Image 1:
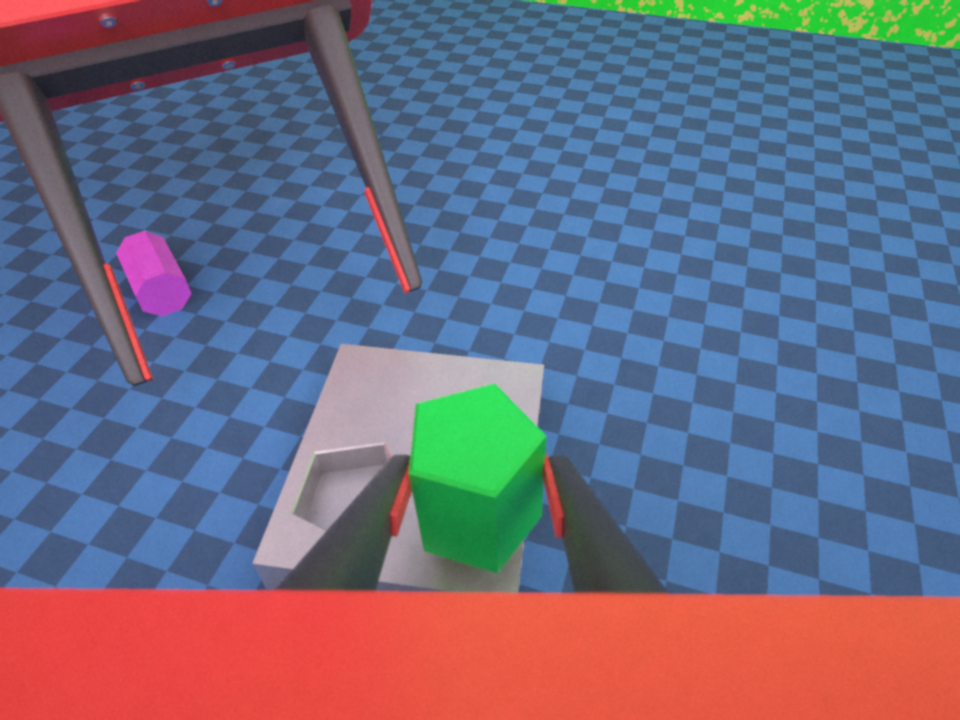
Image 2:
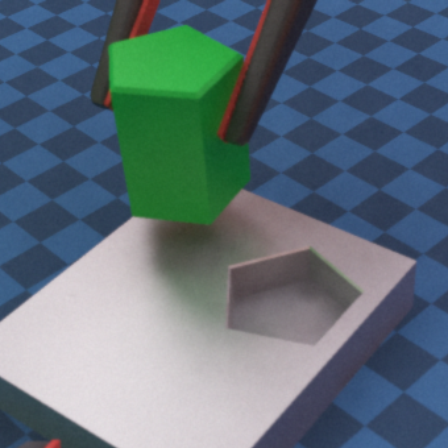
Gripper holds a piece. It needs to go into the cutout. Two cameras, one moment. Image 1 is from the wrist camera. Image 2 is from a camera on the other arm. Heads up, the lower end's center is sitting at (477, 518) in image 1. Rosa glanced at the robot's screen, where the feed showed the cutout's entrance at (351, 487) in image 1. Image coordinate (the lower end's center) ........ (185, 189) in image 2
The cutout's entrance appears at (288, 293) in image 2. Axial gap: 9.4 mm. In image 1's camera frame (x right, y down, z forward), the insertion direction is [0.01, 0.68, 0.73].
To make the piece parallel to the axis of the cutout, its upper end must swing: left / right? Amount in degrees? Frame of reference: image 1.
right, 1°
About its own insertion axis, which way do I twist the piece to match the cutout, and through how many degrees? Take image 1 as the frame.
Clockwise, through 8 degrees.
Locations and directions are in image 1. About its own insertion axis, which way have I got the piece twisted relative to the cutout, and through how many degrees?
Counterclockwise, through 8 degrees.
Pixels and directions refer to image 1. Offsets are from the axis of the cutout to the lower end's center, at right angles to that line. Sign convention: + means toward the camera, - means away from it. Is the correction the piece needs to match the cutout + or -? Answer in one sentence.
The correction is -.
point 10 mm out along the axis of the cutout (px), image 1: (346, 469)
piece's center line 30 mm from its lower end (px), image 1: (473, 456)
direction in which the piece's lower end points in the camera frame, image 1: [0.03, 0.68, 0.73]
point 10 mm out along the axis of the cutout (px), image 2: (286, 264)
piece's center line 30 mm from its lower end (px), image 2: (173, 92)
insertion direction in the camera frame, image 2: [0.04, 0.70, 0.71]
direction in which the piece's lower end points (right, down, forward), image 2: [0.01, 0.69, 0.72]
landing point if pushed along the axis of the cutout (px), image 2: (189, 216)
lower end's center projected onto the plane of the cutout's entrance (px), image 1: (478, 535)
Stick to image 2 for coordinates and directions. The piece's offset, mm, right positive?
-23.8 mm
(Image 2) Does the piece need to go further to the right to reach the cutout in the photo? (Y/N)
Y
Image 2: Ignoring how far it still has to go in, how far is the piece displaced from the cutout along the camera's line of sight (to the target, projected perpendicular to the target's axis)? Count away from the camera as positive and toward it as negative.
+34.7 mm
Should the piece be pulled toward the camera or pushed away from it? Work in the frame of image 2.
pulled
